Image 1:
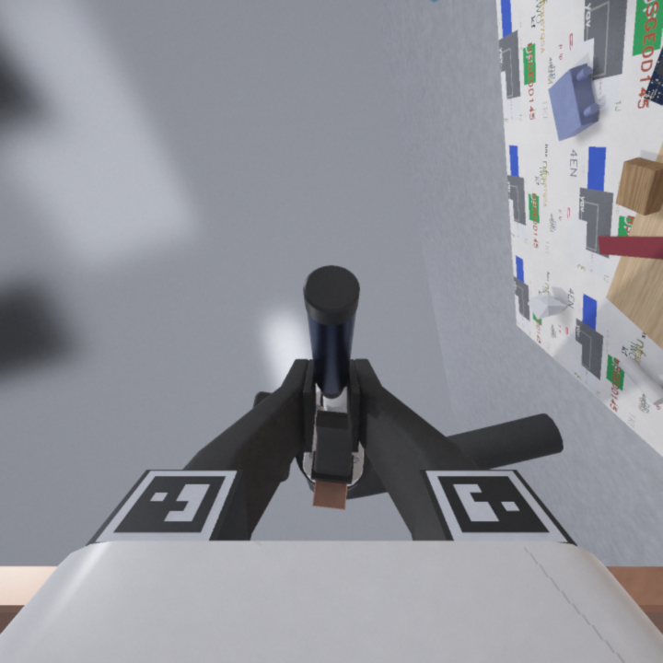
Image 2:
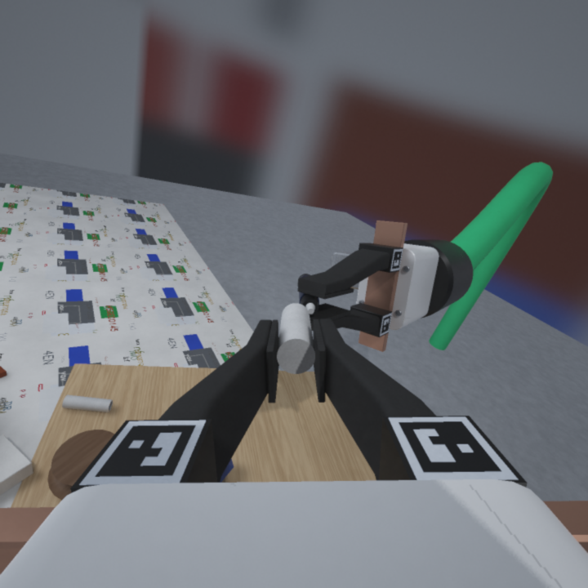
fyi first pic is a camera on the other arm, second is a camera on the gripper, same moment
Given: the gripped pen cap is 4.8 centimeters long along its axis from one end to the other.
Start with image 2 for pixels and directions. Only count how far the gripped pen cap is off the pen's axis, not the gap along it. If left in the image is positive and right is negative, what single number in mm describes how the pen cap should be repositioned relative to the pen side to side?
-8.4 mm

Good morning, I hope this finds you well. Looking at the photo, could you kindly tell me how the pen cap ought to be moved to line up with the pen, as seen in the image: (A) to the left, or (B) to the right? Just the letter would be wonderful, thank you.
B

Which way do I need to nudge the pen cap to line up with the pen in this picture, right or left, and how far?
Right, 8.4 mm

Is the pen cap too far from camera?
Yes

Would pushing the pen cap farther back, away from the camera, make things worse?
Yes

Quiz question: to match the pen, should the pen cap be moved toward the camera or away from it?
Toward it
